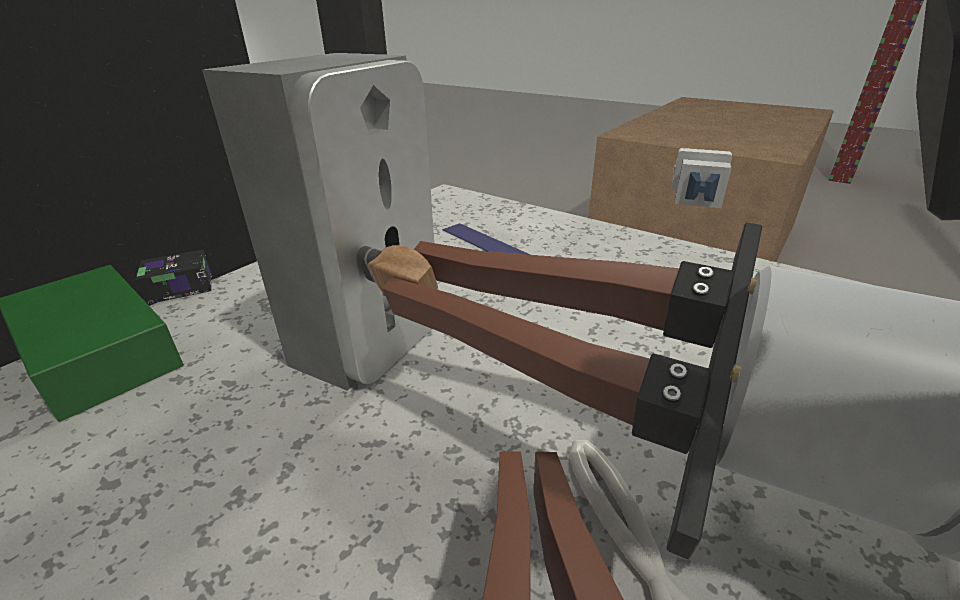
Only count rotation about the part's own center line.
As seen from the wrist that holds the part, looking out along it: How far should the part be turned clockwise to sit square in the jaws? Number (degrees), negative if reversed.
0
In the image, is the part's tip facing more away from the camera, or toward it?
Away
